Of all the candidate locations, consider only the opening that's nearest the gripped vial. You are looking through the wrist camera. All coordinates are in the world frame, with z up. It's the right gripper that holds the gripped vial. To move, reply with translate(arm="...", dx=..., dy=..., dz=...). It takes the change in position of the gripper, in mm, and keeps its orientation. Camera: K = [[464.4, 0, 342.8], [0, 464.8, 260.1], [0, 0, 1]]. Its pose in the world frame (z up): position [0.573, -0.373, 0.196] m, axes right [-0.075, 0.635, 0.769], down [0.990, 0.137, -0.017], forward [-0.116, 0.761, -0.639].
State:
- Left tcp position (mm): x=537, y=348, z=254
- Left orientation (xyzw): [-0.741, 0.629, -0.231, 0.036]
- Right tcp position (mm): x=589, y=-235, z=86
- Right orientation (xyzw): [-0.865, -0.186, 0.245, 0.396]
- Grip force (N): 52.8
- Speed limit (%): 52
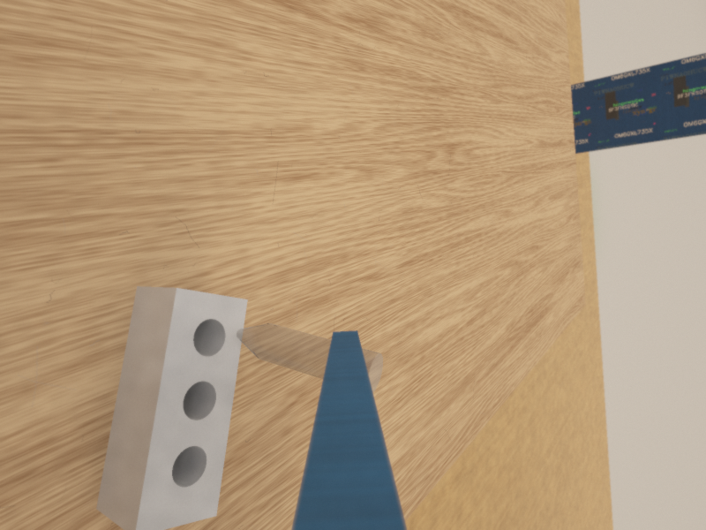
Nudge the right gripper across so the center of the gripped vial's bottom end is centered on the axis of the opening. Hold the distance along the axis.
translate(arm="right", dx=3, dy=-8, dz=0)
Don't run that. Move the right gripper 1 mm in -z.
translate(arm="right", dx=0, dy=0, dz=-1)
